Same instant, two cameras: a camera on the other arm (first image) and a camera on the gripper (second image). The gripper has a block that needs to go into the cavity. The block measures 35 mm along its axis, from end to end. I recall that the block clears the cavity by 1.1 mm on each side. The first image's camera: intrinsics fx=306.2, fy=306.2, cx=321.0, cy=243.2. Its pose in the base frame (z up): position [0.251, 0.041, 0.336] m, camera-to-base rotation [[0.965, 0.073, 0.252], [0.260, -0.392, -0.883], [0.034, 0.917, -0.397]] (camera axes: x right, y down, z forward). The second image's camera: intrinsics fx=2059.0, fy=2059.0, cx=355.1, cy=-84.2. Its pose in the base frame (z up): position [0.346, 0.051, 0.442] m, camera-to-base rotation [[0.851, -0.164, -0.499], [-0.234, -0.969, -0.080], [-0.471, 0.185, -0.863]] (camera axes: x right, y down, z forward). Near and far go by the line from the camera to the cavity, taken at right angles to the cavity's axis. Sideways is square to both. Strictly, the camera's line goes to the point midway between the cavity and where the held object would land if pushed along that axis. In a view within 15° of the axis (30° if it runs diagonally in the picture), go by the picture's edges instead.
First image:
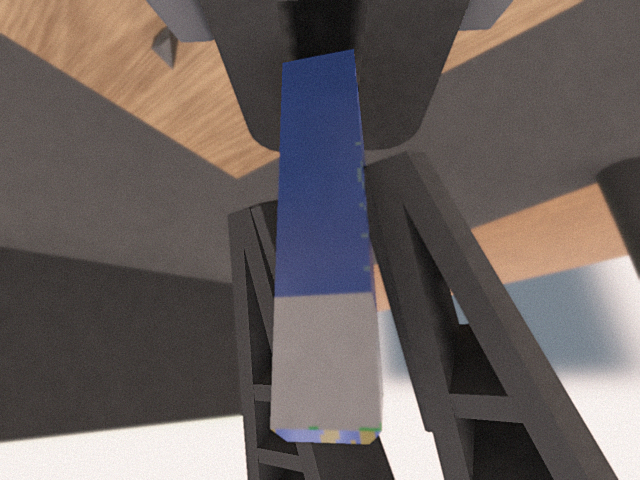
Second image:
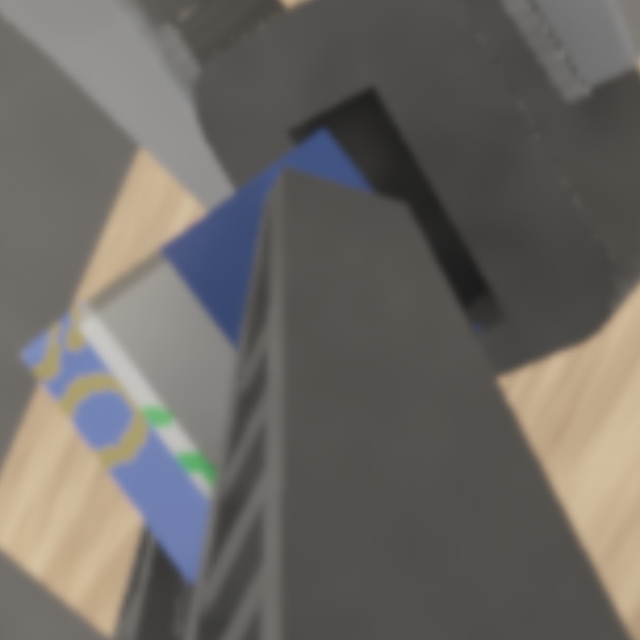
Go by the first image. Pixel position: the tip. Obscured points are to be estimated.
(332, 117)
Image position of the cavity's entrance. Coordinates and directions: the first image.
(324, 85)
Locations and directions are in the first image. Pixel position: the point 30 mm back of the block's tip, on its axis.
(341, 357)
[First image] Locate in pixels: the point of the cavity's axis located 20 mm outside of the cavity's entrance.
(327, 215)
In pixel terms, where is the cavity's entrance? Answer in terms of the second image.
(396, 223)
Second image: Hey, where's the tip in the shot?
(375, 246)
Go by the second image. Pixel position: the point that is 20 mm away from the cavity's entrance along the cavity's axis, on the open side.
(278, 325)
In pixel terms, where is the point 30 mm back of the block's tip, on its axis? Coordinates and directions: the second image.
(177, 418)
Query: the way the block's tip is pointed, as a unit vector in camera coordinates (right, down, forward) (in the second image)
[0.45, -0.25, 0.86]
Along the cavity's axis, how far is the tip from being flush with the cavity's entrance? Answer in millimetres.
5.6 mm
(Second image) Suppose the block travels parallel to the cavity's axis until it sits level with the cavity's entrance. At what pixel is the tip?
(405, 220)
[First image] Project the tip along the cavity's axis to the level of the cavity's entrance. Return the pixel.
(331, 85)
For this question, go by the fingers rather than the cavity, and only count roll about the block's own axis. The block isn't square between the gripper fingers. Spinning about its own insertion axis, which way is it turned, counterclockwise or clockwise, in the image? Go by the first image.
clockwise
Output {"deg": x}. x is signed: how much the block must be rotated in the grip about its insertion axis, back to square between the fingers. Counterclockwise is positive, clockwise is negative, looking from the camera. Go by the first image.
{"deg": 21.6}
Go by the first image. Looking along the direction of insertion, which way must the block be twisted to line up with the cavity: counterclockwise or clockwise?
clockwise
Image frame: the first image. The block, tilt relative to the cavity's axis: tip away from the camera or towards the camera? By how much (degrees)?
Away, 0.1 degrees
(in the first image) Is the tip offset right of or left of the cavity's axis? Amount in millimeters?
Right, 1.0 mm
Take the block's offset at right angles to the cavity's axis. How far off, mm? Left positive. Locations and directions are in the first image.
-1.0 mm
